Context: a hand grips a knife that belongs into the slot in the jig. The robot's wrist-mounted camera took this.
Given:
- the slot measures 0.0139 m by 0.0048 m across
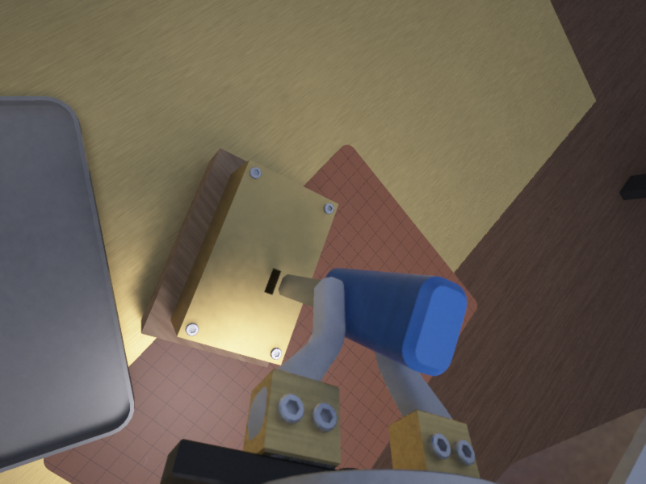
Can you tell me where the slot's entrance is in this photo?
(272, 281)

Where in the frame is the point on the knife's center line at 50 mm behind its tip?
(313, 292)

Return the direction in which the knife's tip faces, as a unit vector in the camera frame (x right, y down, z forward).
[-0.37, 0.03, 0.93]

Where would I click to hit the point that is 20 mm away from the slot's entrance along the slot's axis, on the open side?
(285, 284)

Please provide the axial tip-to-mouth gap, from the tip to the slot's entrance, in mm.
9.6 mm

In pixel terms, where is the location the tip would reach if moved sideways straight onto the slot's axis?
(278, 283)

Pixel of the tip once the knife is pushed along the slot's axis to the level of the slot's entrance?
(275, 282)

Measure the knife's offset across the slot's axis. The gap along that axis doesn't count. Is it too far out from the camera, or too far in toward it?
Too far out from the camera, 1.7 mm.

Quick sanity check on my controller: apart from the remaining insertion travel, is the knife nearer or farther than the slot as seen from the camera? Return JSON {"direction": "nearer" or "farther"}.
{"direction": "farther"}

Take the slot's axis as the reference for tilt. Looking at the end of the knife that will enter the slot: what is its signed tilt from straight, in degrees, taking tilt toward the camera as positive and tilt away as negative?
-4°

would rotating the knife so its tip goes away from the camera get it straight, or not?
no
